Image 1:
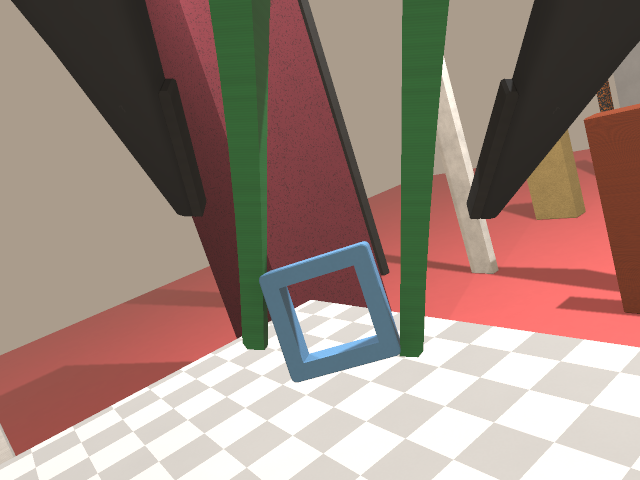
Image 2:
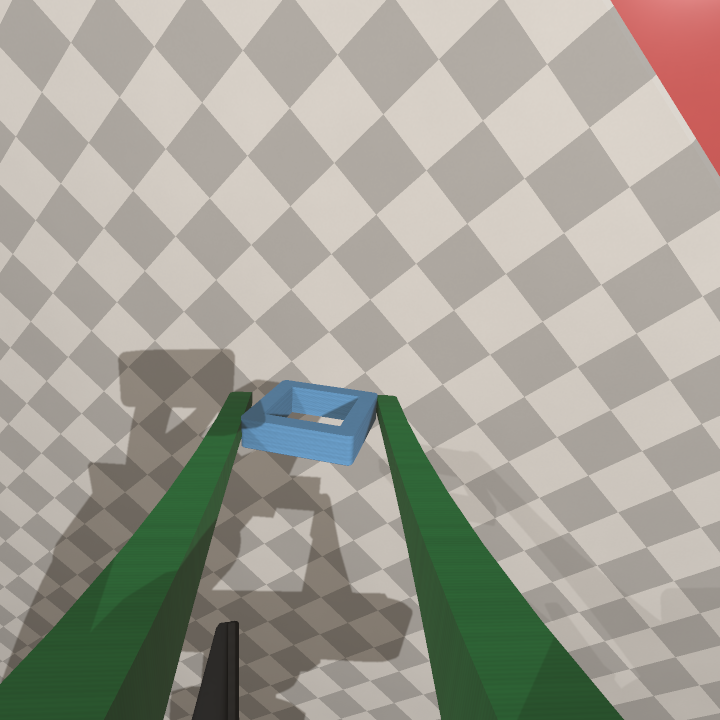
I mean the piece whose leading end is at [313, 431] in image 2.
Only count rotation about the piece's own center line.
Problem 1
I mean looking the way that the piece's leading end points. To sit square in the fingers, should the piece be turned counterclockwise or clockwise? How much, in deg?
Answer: Counterclockwise, 18°
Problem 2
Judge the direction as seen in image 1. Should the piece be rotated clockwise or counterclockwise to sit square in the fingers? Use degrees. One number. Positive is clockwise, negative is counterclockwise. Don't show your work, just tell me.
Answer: 18
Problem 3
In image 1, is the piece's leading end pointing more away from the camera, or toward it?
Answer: Toward
